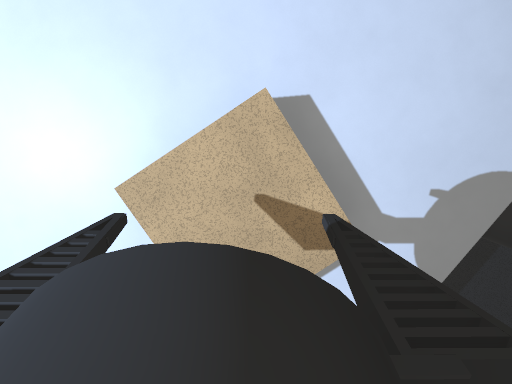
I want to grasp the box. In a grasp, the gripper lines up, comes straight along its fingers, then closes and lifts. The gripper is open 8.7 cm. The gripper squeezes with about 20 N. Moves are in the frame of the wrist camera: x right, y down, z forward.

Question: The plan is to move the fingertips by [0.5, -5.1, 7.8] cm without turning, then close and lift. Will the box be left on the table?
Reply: Yes.
